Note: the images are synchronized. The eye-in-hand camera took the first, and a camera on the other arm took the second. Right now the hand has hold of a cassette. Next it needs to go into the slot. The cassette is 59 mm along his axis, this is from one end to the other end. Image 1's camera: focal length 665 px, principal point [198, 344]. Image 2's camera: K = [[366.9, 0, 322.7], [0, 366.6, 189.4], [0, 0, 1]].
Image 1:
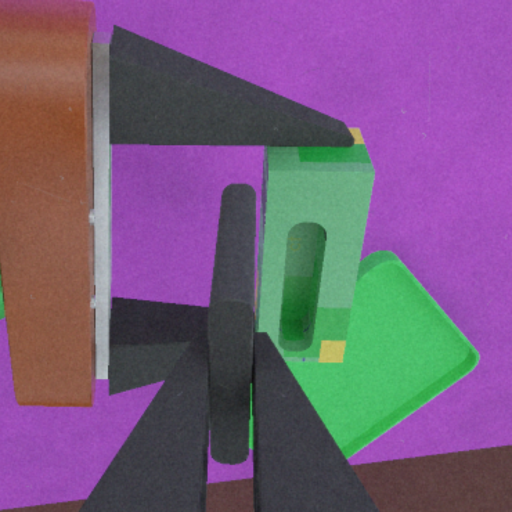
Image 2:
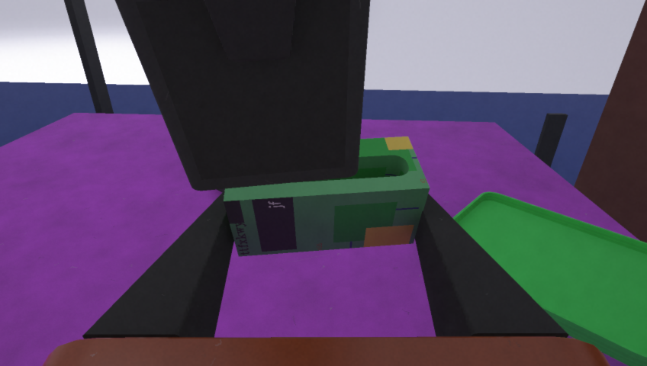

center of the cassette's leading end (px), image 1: [237, 262]
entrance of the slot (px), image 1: [300, 291]
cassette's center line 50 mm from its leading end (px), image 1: [231, 365]
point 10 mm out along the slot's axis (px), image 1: [302, 308]
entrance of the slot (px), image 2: [340, 168]
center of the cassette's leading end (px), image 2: [275, 173]
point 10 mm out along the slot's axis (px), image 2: [341, 149]
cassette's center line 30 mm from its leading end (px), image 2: [262, 90]
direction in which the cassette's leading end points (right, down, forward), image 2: [0.02, 0.68, 0.73]
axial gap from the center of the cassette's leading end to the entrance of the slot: 20.4 mm
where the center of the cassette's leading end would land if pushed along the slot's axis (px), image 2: [280, 215]
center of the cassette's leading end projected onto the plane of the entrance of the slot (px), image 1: [237, 229]
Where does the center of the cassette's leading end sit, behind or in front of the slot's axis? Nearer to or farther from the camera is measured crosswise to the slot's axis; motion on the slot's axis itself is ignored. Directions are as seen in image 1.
in front
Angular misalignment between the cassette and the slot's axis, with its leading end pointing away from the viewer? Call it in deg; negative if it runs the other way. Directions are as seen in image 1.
2
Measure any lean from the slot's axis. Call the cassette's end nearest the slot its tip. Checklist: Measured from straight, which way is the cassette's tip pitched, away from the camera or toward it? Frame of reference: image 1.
The tip is pitched 2° away from the camera.
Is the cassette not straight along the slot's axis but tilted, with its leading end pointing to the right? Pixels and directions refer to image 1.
yes
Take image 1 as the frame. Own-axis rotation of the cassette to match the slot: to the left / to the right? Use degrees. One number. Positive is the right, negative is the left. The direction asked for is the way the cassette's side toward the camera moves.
1
